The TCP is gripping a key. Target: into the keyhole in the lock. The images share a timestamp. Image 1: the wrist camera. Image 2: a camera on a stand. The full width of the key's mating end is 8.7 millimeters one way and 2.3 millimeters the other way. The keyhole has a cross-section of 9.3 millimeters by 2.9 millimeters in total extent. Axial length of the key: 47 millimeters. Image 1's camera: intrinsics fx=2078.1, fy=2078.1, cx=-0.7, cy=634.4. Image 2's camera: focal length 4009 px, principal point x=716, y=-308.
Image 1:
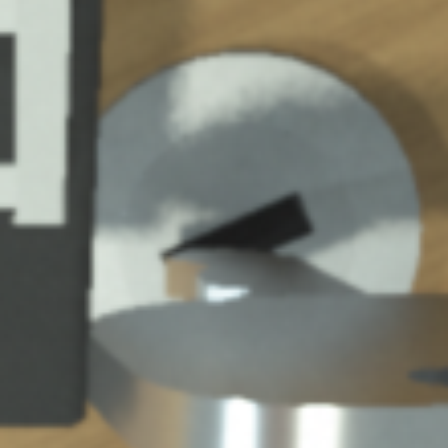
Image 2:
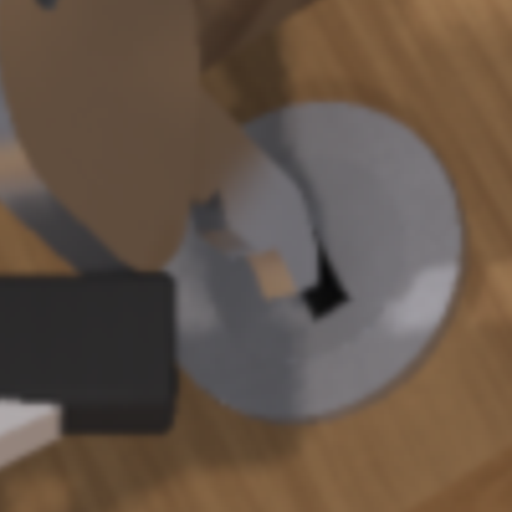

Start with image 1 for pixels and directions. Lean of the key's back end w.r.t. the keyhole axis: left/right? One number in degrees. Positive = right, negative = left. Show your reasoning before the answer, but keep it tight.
Tip at x=208, y=268
30 mm back along its center line: x=366, y=363
If it were straight, that would be at x=266, y=410
The difference has a component of 98.2 px right
At about 21.01 px/mm, that's 98.2 / 21.01 = 4.7 mm
Its back end leans asin(4.7 / 30) = 9° that way, so its tip points left
=> 9
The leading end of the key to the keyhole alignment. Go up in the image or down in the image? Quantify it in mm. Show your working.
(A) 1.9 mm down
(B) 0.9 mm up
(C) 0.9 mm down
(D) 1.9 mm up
Tip at x=208, y=268, keyhole at x=236, y=242
Gap along the axis ≈ 3.2 mm
Pushed straight in, it lands at x=203, y=257
Its miss has a component of 14.4 px down in the image
Scale that way ≈ 15.95 px/mm
Offset = 14.4 / 15.95 = 0.9 mm
=> B
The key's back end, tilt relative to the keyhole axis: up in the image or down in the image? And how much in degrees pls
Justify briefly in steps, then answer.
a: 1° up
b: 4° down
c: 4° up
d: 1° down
Tip at x=208, y=268
30 mm back along its center line: x=366, y=363
If it were straight, that would be at x=266, y=410
The difference has a component of 43.9 px up in the image
At about 20.38 px/mm, that's 43.9 / 20.38 = 2.2 mm
Its back end leans asin(2.2 / 30) = 4° that way, so its tip points down in the image
=> c
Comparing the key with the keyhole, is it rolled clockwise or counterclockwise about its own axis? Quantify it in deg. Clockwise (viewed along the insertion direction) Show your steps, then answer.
Across its tip, its midline runs from x=208, y=287 to x=209, y=249
Matched to the keyhole, that would run from x=215, y=285 to x=201, y=251
So it's rolled about 25° clockwise
=> clockwise, 25°
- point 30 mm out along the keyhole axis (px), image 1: x=301, y=373
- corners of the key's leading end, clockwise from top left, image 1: x=188, y=250, x=229, y=249, x=228, y=286, x=187, y=288
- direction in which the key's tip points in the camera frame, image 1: [-0.16, -0.32, 0.94]
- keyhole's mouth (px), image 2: x=305, y=257
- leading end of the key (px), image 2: x=301, y=269
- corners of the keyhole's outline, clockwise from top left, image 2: x=260, y=214, x=295, y=192, x=350, y=300, x=315, y=322
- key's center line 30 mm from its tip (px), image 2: x=103, y=69
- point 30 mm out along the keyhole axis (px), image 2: x=139, y=120
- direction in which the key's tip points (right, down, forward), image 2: [0.34, 0.53, 0.78]
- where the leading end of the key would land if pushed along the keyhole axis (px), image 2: x=318, y=283
